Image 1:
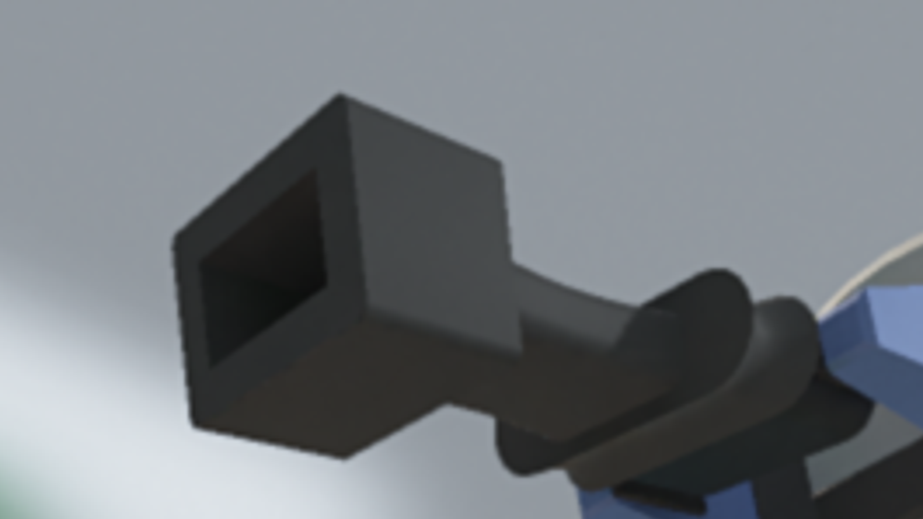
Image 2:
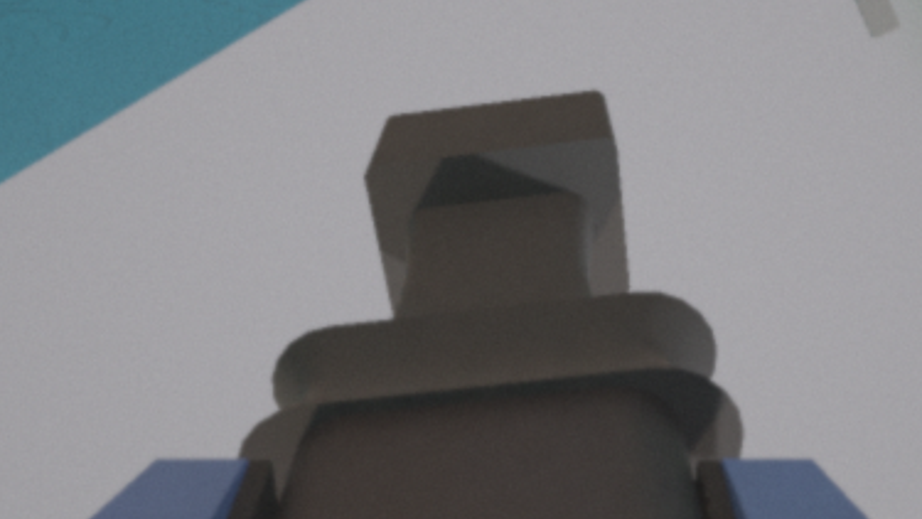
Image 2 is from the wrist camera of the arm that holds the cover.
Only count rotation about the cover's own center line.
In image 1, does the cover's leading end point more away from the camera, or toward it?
Toward
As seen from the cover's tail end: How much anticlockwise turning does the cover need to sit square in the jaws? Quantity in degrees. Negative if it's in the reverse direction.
-7
